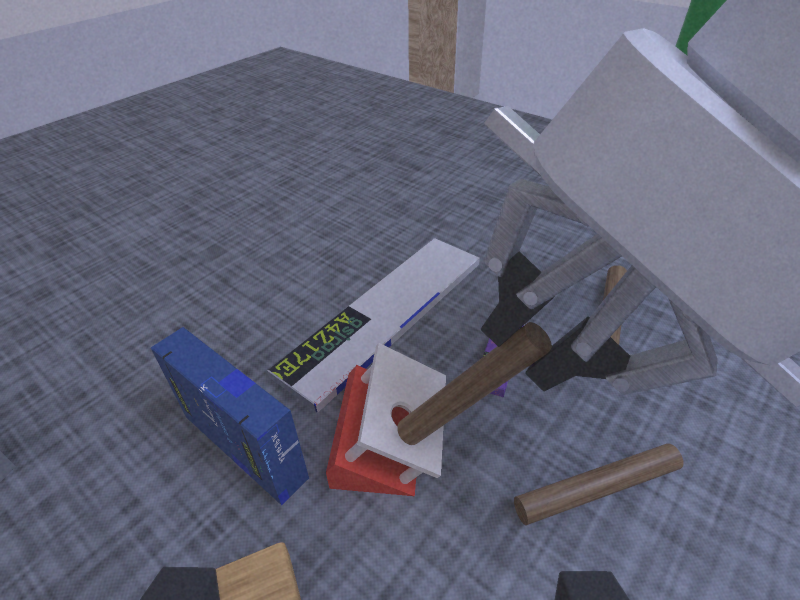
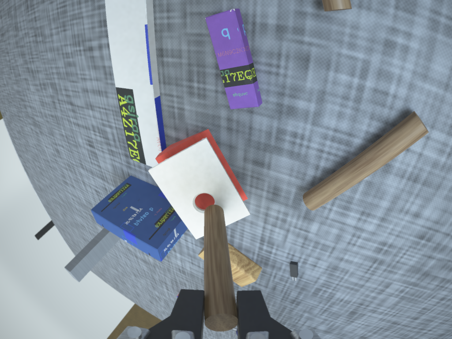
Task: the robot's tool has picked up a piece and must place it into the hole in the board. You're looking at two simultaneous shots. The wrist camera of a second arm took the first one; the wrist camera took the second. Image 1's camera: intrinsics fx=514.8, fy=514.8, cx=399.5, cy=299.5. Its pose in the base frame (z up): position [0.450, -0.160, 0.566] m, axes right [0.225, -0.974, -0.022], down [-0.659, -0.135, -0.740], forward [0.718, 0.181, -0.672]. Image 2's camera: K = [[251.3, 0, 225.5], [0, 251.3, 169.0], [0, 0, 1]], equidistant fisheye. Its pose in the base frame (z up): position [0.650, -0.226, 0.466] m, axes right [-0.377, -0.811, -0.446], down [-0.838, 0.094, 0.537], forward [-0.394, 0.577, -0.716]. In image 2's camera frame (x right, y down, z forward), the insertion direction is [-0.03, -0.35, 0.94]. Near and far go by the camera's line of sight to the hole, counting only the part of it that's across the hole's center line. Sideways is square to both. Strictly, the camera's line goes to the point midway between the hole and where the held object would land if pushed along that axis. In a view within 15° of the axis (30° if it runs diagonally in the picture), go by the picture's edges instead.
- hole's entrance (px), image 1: (404, 416)
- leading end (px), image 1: (409, 431)
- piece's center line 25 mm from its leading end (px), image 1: (443, 406)
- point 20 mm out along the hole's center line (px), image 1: (429, 394)
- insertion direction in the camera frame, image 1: [-0.51, 0.59, 0.62]
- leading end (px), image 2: (214, 213)
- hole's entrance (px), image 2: (204, 203)
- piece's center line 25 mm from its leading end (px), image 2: (215, 237)
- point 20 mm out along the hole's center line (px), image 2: (202, 220)
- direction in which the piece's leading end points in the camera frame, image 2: [-0.07, -0.35, 0.93]
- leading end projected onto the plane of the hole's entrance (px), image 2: (214, 211)
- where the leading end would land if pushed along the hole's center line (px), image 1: (406, 433)

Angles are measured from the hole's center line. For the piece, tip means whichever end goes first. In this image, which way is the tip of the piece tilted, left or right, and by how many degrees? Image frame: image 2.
Left, 2 degrees

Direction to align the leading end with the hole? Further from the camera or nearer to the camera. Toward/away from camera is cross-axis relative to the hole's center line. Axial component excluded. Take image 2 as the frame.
nearer
